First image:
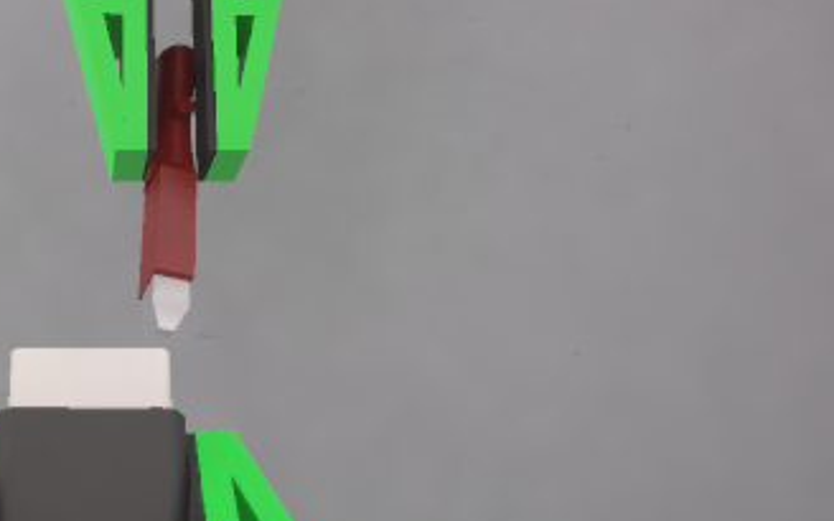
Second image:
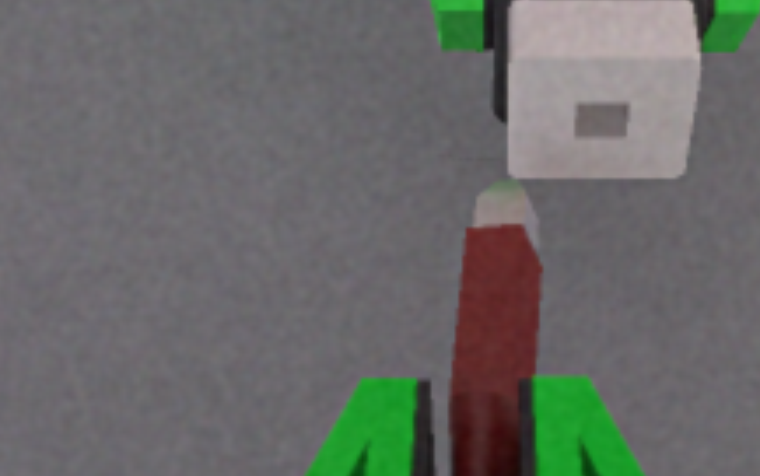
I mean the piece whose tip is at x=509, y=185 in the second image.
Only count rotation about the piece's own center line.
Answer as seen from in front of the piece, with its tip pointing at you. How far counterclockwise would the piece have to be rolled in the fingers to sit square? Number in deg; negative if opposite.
+14.5
